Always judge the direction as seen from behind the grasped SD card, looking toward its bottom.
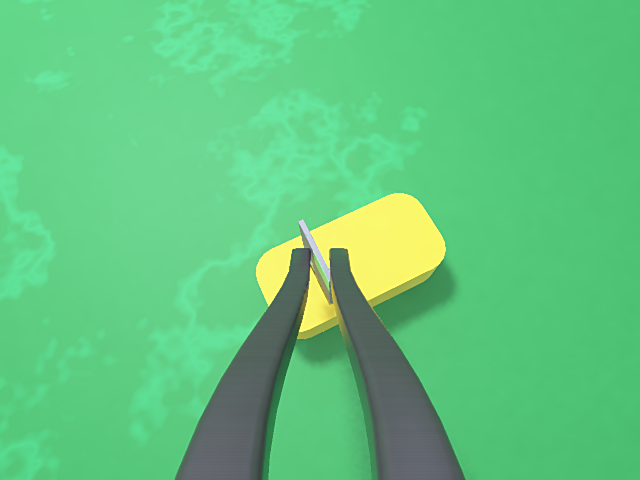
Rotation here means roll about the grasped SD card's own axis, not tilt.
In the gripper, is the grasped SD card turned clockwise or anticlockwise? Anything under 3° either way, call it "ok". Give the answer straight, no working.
anticlockwise
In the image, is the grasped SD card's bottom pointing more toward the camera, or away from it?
away
